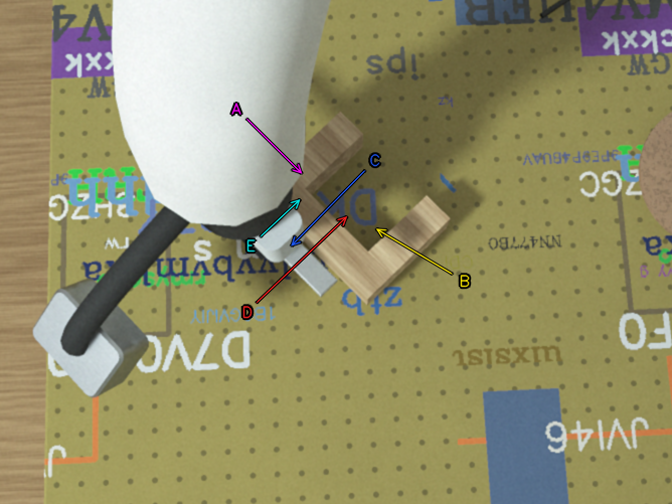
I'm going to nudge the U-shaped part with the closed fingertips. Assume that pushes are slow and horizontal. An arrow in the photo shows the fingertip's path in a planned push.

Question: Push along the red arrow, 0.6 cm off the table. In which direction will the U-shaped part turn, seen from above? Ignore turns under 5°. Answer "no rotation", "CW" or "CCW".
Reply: no rotation
